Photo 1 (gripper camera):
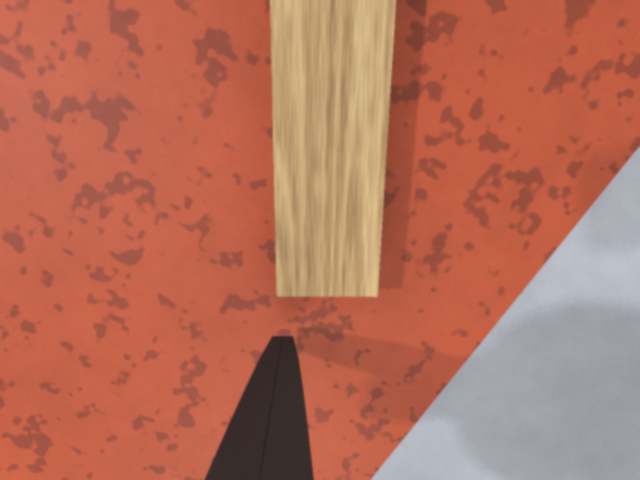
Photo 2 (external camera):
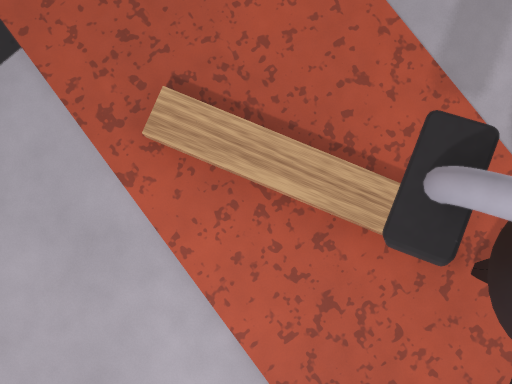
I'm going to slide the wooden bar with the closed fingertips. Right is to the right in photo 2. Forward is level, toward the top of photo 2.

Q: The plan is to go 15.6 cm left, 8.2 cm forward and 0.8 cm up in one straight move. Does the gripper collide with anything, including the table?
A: Yes.
